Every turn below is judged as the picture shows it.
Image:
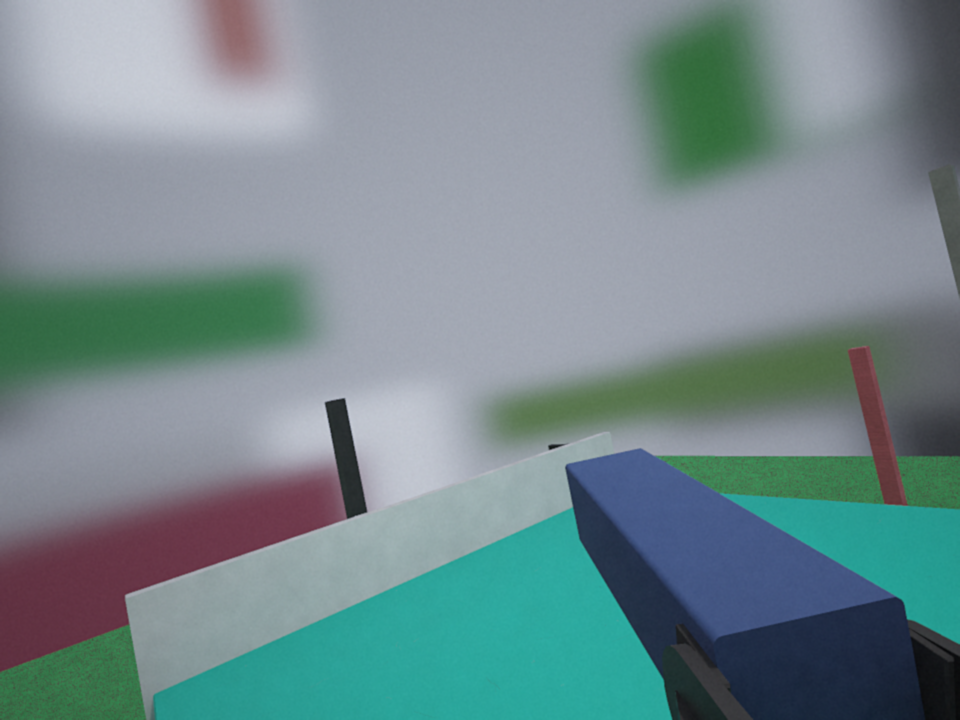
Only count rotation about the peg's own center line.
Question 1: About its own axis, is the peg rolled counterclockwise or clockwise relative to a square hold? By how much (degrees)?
Counterclockwise, 6°
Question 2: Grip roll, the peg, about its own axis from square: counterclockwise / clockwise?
Counterclockwise
